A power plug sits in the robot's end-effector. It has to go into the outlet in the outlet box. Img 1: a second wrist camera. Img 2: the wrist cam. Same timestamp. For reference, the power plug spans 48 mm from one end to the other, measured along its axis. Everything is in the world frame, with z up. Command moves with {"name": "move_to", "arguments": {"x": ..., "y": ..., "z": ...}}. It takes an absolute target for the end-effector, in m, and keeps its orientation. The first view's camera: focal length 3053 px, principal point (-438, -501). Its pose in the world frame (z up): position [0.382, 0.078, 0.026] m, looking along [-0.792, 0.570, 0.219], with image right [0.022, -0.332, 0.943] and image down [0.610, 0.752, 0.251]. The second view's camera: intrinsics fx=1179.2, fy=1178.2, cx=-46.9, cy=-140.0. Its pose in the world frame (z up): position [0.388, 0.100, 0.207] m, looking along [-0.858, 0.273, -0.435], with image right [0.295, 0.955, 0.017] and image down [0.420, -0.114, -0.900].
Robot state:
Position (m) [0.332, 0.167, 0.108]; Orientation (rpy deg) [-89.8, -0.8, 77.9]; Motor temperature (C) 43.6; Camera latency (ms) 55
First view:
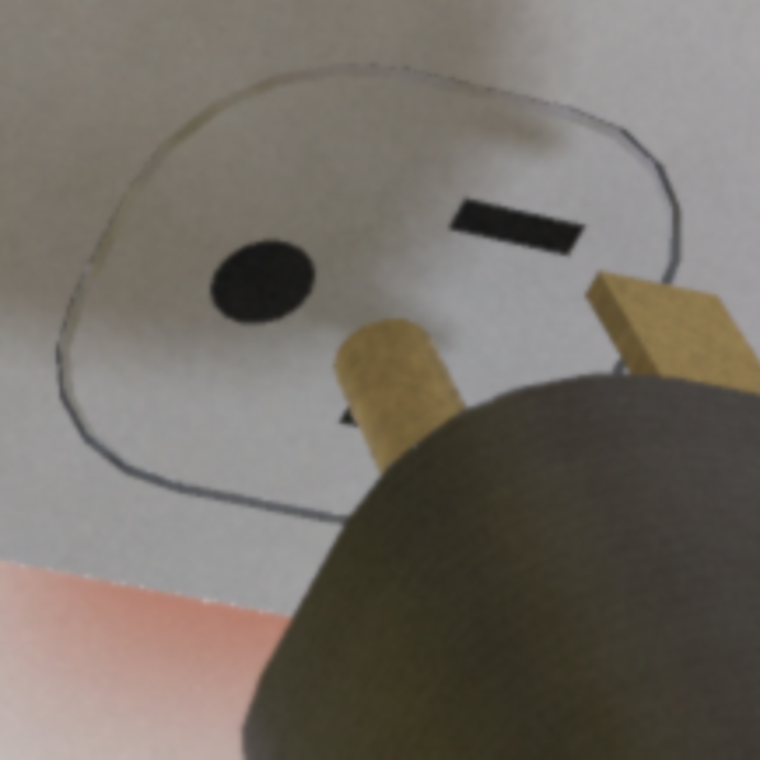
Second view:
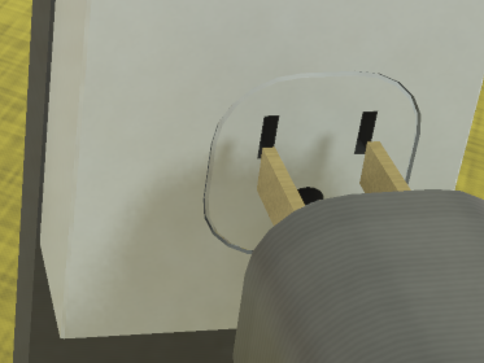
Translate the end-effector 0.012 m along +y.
{"name": "move_to", "arguments": {"x": 0.332, "y": 0.179, "z": 0.108}}
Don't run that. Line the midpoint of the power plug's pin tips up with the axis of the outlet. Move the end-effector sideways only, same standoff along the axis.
{"name": "move_to", "arguments": {"x": 0.333, "y": 0.170, "z": 0.106}}
